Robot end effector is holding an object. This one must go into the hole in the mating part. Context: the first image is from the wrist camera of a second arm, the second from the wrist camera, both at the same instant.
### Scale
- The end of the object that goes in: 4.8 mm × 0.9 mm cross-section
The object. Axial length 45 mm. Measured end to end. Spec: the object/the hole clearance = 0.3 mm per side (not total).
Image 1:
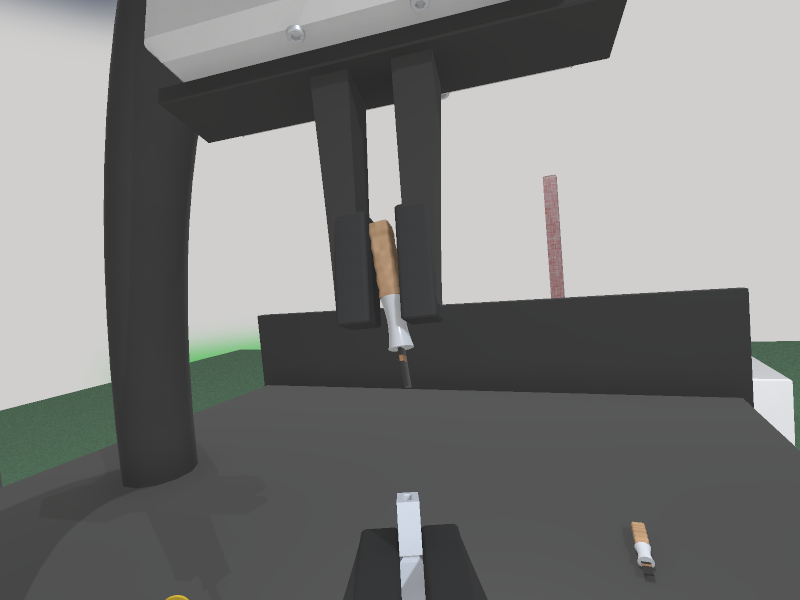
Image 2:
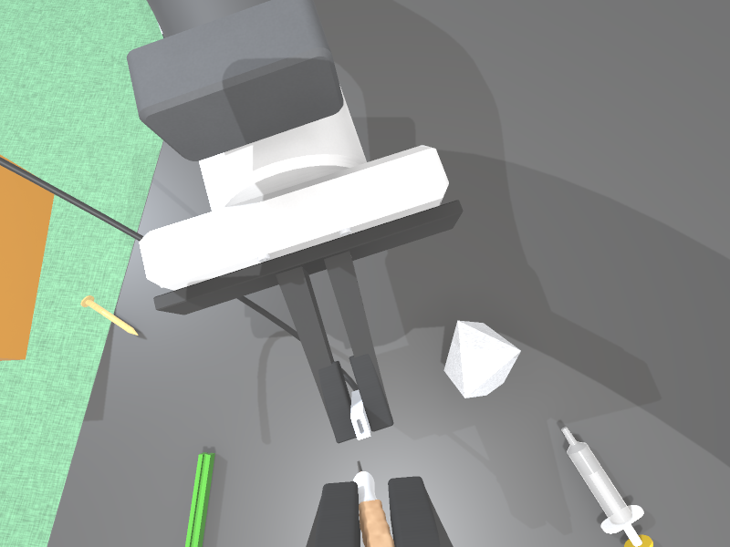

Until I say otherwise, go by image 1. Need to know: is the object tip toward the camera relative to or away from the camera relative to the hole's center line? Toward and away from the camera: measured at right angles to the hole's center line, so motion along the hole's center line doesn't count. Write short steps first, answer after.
Image 1: tip at [407, 387], hole at [407, 497]
Image 2: tip at [359, 468], hole at [360, 426]
Let g be the gap along the axis, d the offset away from image 1's camera, and s the offset to the right in image 1
s ≈ 1.7 mm
In image 1 it looks 25.2 mm out along the axis: 0.97 g + 0.23 d = 25.2
In image 2 it looks 12.0 mm out along the axis: 0.34 g + 0.9 d + 0.27 s = 12.0
Solving: g = 25.2 mm, d = 3.3 mm
Answer: away
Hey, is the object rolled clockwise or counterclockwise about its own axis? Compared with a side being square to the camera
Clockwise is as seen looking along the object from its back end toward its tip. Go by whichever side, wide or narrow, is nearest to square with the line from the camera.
clockwise
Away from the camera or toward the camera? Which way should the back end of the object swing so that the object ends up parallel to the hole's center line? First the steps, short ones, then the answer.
If it were straight, the object would be seen about 90° from end-on
It's seen about 94° from end-on
Its back end leans 94 - 90 = 4° away from the camera, so its tip points toward the camera
Answer: toward
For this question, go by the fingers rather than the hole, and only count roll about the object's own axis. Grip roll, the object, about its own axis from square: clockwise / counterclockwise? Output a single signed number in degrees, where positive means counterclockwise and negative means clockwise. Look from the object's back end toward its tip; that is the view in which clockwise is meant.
0
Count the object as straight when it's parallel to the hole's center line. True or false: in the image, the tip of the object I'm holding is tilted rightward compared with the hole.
True
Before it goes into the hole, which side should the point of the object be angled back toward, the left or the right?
It should be angled back toward the left.
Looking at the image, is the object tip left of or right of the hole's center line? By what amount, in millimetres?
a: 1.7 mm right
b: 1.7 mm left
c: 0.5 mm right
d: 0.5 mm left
a
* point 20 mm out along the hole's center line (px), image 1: [402, 409]
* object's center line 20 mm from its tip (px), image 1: [395, 311]
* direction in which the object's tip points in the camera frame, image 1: [0.17, 0.95, -0.27]
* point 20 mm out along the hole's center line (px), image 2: [360, 449]
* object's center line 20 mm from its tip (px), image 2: [368, 506]
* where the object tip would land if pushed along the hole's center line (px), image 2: [358, 436]
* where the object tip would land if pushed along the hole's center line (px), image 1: [414, 493]
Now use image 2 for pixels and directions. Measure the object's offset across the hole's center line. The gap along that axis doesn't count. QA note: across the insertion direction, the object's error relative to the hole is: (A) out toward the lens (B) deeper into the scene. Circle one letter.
B
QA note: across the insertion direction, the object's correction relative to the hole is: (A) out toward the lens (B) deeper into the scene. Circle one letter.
A
